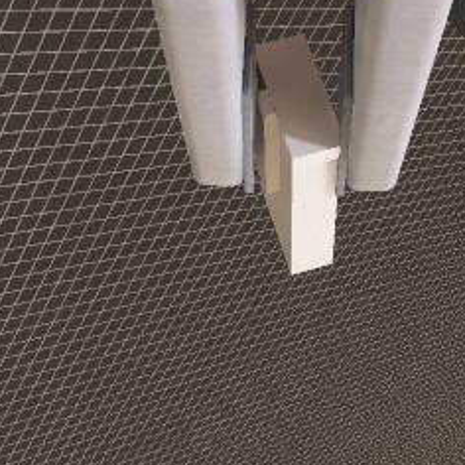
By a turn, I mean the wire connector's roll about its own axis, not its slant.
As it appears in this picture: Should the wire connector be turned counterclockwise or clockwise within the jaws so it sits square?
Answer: Clockwise
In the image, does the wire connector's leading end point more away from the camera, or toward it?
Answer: Away
